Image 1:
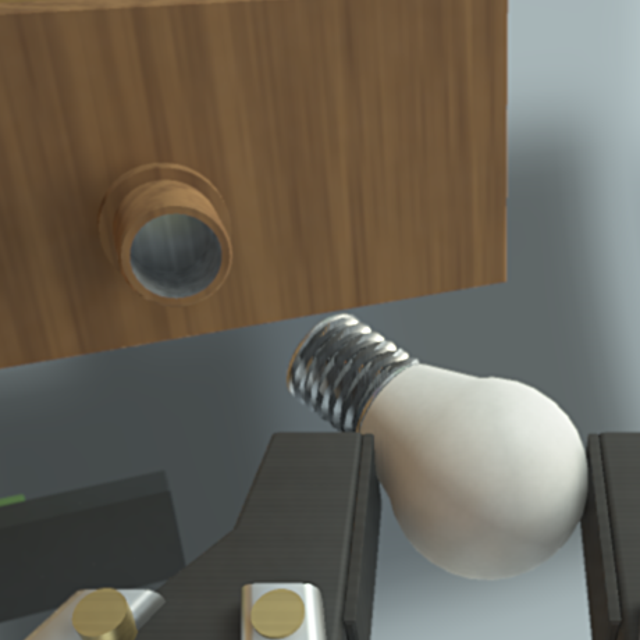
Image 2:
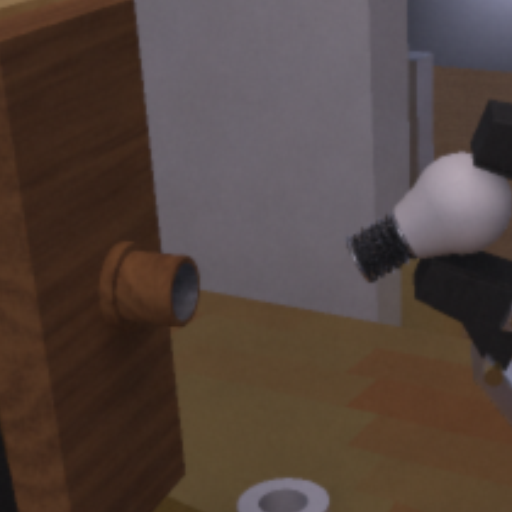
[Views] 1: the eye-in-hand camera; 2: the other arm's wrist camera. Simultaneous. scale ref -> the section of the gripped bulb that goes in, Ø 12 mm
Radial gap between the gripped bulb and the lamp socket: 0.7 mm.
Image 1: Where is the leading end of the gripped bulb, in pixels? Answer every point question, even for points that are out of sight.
(322, 355)
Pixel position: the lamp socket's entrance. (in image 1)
(176, 256)
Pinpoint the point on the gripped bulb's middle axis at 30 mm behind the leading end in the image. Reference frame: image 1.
(522, 503)
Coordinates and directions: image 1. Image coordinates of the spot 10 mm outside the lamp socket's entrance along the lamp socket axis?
(185, 279)
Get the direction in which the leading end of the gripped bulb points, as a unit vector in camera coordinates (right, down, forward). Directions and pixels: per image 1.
[-0.76, -0.52, 0.38]
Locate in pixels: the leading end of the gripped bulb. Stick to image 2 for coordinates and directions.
(358, 260)
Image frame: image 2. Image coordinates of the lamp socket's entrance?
(185, 291)
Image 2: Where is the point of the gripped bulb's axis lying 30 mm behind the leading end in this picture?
(481, 193)
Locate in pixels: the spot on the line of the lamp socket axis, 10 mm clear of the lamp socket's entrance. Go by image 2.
(225, 295)
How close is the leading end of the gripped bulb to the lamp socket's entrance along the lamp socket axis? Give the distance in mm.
42 mm
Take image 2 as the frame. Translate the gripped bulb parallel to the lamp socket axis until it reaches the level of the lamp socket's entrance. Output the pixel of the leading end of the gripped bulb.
(179, 244)
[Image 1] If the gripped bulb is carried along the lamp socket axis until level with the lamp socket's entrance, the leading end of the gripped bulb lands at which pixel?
(253, 241)
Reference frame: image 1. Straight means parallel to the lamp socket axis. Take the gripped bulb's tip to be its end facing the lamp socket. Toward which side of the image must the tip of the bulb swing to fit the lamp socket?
Right
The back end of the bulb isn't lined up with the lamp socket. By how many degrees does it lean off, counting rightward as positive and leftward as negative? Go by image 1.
+21.8°
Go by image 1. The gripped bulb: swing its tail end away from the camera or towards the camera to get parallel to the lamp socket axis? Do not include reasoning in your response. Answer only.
towards
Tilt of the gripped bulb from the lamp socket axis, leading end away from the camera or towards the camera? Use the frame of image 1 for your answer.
towards
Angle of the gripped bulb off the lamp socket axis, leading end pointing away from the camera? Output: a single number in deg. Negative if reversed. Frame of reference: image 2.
-5.5
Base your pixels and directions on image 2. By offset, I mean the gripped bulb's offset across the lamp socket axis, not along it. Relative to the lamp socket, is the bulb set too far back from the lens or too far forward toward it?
Too far forward toward the lens, 5 mm.
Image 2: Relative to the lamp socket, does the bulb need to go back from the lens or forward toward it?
Back from the lens, 5 mm.
